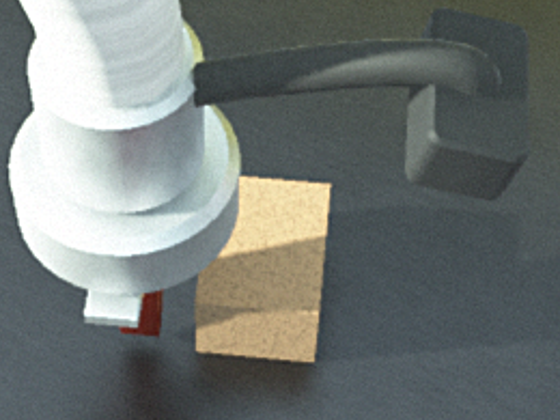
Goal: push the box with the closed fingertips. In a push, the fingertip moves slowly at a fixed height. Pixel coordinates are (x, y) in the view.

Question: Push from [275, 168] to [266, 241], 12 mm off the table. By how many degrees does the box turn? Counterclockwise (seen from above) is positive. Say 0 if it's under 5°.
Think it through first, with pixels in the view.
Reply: In the view, it goes mostly down.
The center of mass is at [263, 267]. Projected to the push's height, it's at [263, 276].
The push's line passes through the center of mass.
Pushing down, through the center of mass, slides it with almost no turn.
Answer: 0
